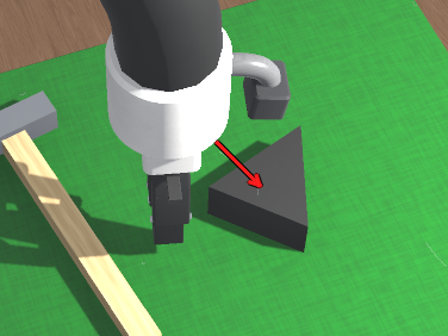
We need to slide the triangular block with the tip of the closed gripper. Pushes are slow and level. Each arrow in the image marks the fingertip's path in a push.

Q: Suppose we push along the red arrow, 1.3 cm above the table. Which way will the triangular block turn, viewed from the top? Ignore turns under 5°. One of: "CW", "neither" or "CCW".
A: neither
